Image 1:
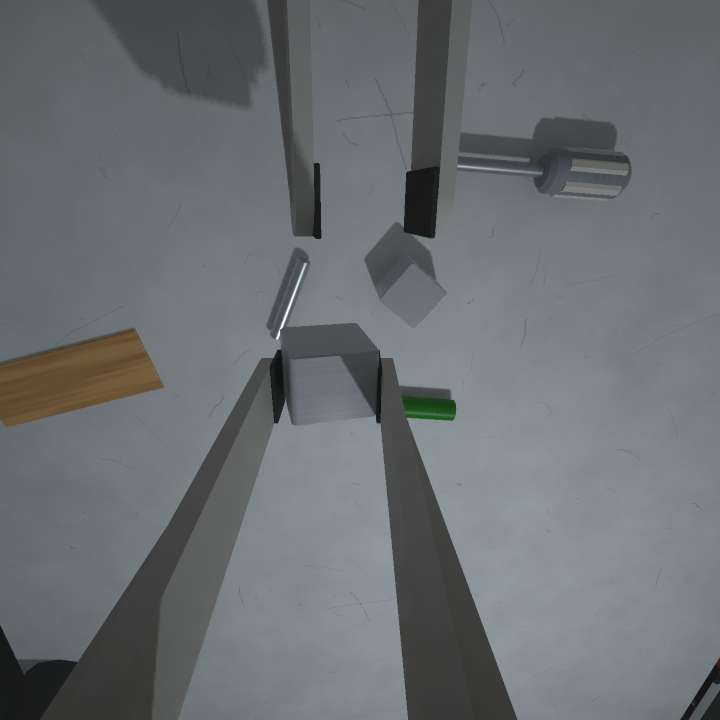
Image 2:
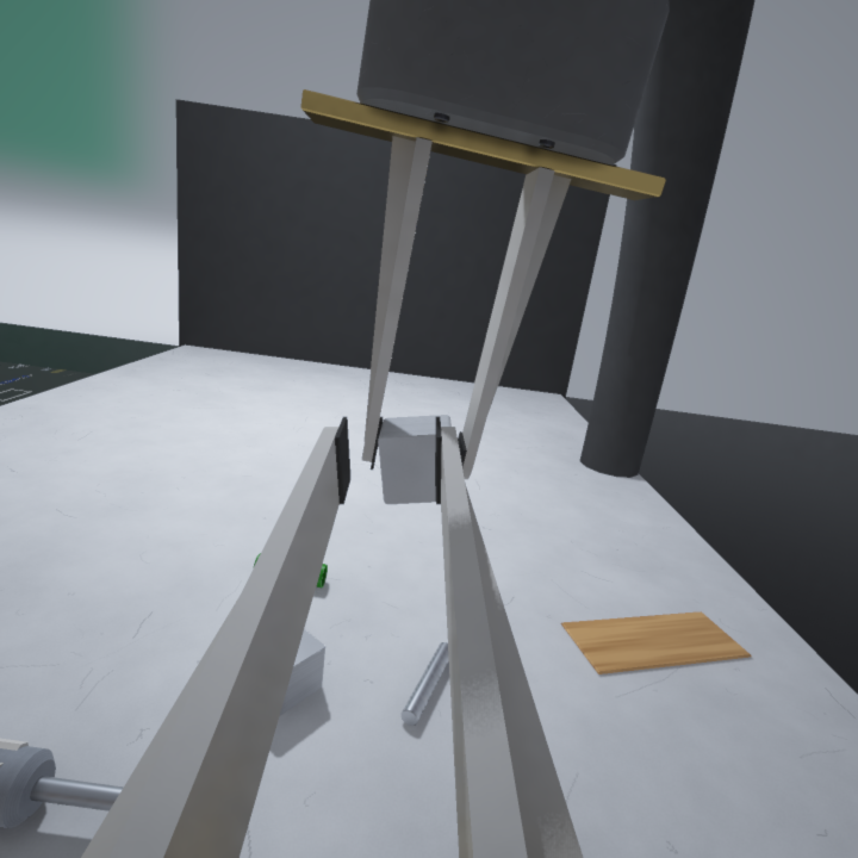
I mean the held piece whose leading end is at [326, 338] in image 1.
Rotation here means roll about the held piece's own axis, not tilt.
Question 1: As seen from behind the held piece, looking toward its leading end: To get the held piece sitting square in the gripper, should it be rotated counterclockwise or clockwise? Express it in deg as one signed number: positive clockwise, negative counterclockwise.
-15.1
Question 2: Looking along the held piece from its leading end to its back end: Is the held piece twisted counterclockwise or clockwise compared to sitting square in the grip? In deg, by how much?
15.1° counterclockwise
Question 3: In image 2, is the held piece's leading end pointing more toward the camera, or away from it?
toward
